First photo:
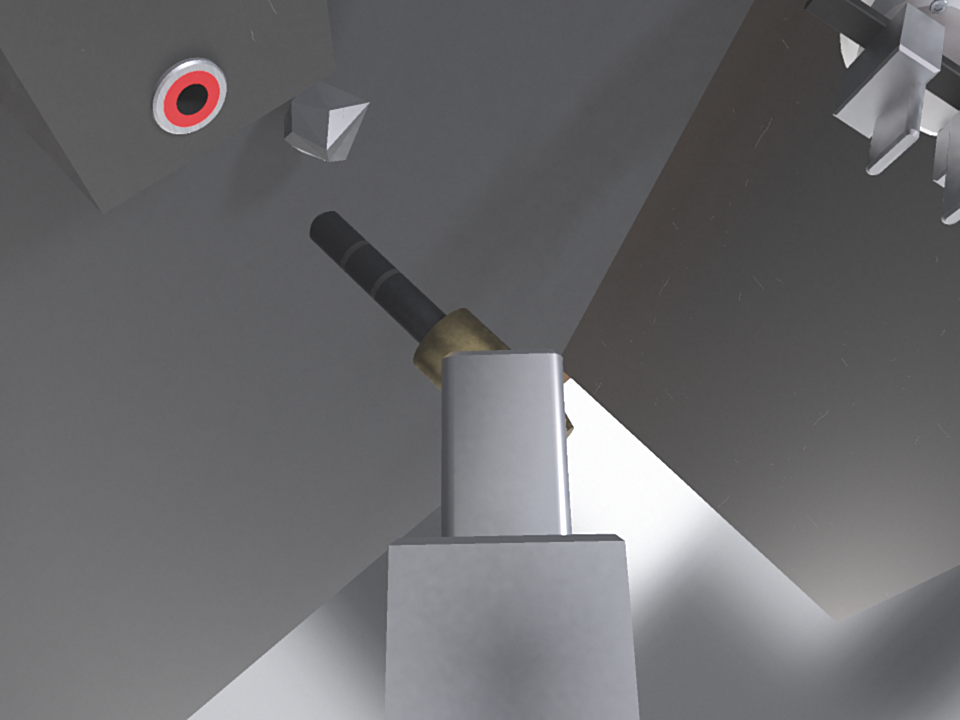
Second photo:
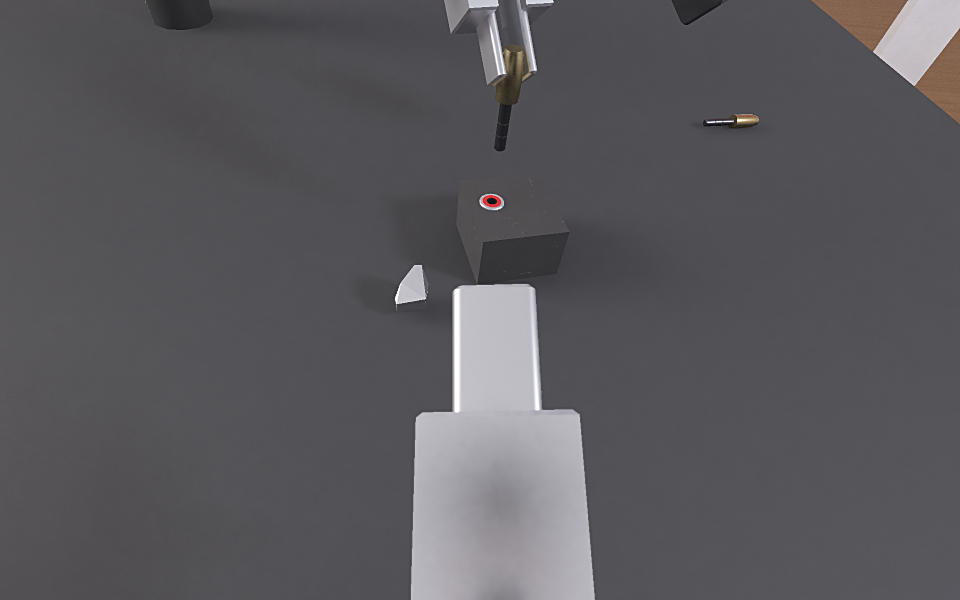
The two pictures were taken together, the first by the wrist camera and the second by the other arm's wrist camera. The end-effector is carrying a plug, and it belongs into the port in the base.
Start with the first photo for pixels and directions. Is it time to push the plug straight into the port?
Yes. It's lined up and straight, so slide it straight in.
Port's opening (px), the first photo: [192, 99]
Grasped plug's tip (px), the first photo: [320, 222]
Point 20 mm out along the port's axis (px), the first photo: [260, 164]
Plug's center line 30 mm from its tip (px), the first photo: [441, 337]
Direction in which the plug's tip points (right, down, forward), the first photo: [-0.70, -0.66, 0.27]
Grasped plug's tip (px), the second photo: [499, 149]
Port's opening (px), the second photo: [491, 201]
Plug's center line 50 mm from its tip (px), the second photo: [512, 59]
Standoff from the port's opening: 36.6 mm
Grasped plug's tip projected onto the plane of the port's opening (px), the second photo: [491, 201]
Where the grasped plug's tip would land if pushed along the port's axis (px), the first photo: [192, 99]
